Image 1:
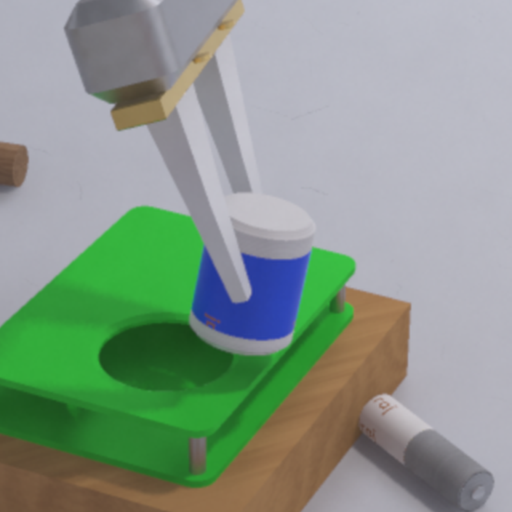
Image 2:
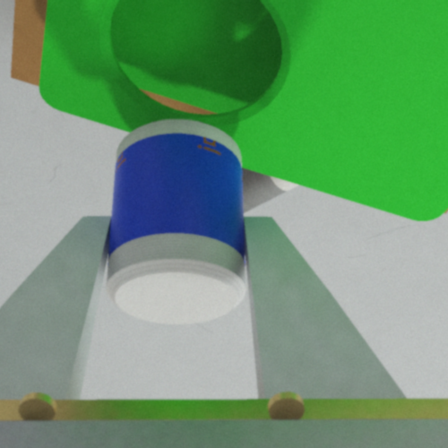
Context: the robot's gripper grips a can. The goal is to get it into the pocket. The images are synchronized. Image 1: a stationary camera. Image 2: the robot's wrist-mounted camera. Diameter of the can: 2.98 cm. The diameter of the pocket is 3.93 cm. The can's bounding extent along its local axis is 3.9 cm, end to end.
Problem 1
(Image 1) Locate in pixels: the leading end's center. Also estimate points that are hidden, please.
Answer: (239, 334)

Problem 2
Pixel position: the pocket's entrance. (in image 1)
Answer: (165, 351)

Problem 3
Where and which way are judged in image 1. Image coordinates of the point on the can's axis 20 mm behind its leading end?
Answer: (252, 272)

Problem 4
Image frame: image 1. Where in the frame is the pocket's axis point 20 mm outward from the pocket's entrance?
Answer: (165, 292)

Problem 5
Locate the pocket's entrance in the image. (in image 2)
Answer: (194, 53)

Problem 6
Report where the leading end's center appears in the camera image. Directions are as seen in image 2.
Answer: (179, 153)

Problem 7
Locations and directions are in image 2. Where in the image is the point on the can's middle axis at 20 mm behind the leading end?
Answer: (177, 224)

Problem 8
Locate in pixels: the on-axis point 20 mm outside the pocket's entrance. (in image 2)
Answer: (178, 112)

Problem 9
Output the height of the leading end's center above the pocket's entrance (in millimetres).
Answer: 9.7

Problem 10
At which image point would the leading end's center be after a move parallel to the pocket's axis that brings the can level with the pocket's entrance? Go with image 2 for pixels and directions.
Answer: (186, 126)

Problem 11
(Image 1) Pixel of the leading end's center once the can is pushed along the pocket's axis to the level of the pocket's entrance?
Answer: (239, 363)

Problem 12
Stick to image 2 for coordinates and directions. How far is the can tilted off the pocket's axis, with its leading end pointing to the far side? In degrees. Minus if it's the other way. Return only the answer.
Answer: -7

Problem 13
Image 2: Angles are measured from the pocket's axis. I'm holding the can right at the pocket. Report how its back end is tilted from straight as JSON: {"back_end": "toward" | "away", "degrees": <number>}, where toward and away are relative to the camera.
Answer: {"back_end": "away", "degrees": 7}

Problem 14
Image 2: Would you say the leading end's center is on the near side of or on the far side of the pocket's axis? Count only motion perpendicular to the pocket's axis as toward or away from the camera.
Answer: far side

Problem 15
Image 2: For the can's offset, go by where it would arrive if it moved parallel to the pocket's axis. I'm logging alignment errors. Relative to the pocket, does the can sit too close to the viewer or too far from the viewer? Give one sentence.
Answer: It sits too far from the viewer.

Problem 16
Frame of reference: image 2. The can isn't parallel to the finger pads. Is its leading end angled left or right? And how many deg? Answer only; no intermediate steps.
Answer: 0°

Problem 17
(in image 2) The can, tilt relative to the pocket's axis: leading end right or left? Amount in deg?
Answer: 10° left

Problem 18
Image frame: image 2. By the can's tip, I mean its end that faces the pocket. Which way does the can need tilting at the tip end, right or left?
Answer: Right

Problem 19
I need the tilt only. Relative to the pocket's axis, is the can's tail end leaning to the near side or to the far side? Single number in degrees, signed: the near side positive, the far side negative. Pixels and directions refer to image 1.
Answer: -7

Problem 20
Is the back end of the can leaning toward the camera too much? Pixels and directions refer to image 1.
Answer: No
